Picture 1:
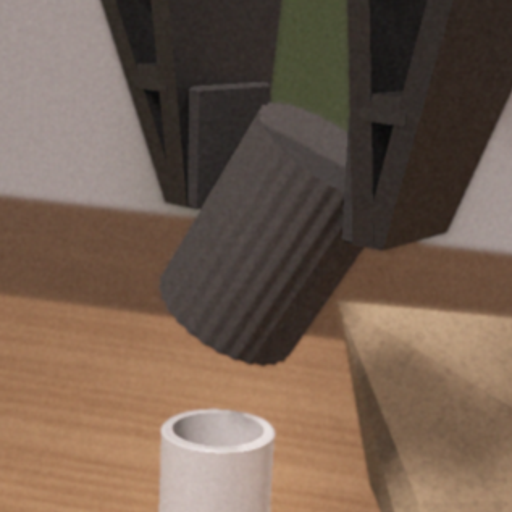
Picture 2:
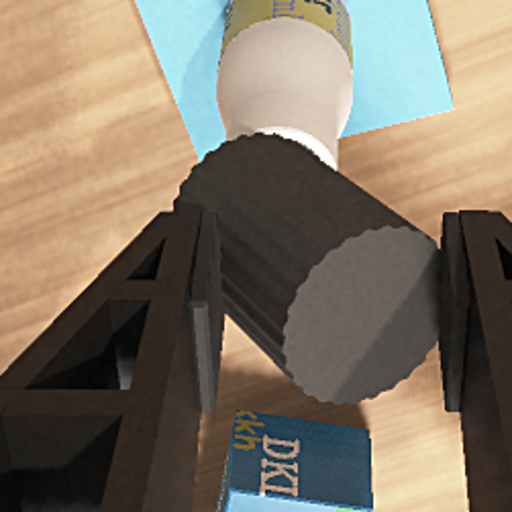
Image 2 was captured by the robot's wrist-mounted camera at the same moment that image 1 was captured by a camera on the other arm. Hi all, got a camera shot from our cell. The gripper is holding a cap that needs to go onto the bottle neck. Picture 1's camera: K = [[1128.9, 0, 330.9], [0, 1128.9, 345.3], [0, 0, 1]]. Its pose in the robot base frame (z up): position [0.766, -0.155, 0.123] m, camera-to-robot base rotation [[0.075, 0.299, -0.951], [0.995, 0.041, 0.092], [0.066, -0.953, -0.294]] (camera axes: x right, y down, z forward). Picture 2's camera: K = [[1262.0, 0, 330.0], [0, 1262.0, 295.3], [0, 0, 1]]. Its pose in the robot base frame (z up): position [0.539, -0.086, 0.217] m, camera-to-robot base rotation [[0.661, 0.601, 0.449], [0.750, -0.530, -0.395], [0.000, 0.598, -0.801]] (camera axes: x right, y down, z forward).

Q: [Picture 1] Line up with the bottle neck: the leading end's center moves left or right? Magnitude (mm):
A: 0.6 mm left
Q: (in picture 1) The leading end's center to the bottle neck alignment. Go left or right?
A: left
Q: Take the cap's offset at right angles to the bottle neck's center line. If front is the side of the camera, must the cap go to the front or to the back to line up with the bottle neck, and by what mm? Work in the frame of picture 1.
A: To the front, 5.8 mm.
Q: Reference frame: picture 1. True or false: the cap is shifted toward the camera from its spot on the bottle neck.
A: False
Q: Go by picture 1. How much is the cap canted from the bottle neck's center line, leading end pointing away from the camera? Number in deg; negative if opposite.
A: 17
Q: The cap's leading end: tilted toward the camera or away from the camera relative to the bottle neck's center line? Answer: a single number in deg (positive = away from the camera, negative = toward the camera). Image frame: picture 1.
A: 17
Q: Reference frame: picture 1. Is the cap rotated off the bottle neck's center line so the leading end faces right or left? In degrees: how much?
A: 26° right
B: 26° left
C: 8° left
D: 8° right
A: B
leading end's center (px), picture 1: (227, 313)
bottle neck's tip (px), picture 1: (218, 428)
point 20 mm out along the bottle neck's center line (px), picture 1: (223, 301)
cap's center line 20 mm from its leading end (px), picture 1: (292, 211)
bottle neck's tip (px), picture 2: (279, 179)
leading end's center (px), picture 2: (248, 214)
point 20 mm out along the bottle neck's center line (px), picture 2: (274, 258)
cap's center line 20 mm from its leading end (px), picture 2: (324, 278)
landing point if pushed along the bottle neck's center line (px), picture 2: (254, 151)
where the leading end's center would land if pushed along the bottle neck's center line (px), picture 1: (222, 415)
